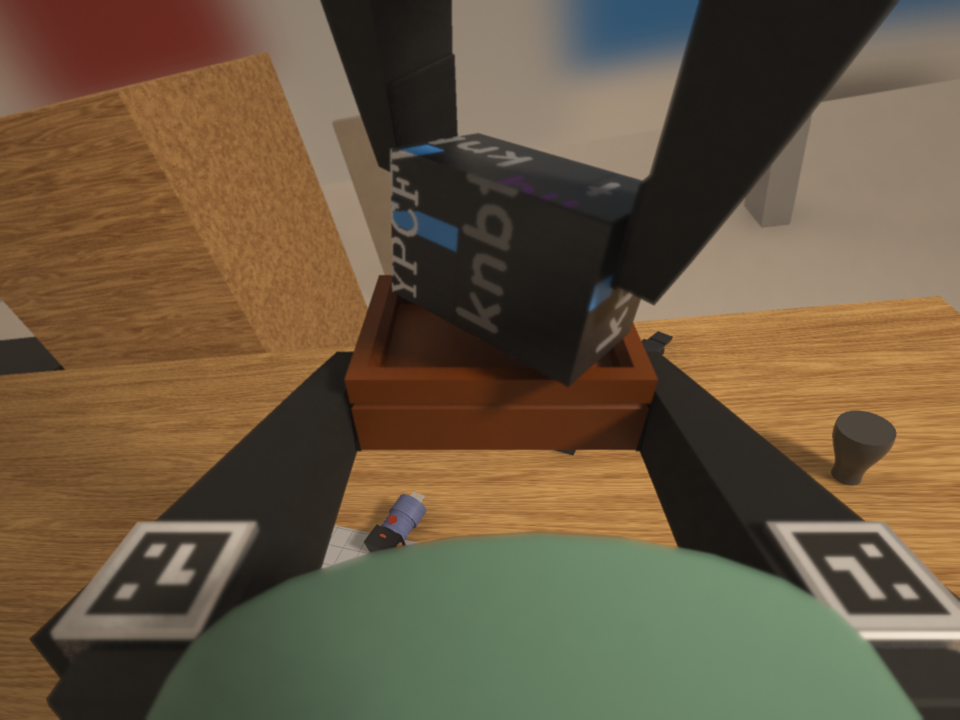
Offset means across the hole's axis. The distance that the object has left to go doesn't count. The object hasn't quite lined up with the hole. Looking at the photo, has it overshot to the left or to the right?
It has overshot to the right.
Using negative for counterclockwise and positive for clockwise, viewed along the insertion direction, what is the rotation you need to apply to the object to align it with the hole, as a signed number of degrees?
-39.4°
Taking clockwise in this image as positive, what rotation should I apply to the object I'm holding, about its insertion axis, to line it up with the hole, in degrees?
-39.4°
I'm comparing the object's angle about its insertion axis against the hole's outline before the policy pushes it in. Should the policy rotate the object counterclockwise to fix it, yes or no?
Yes.
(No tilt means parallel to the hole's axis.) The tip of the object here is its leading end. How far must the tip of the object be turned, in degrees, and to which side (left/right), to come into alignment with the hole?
5.4 degrees, right
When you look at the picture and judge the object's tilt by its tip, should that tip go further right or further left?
The tip should go further right.
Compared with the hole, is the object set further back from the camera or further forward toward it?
Further forward
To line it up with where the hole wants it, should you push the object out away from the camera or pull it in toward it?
Push out
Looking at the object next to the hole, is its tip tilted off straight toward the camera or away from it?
Its tip is tilted off toward the camera.
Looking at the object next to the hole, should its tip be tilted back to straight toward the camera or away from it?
Its tip should be tilted back away from the camera.
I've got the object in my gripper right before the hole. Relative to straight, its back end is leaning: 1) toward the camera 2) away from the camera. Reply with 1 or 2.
2
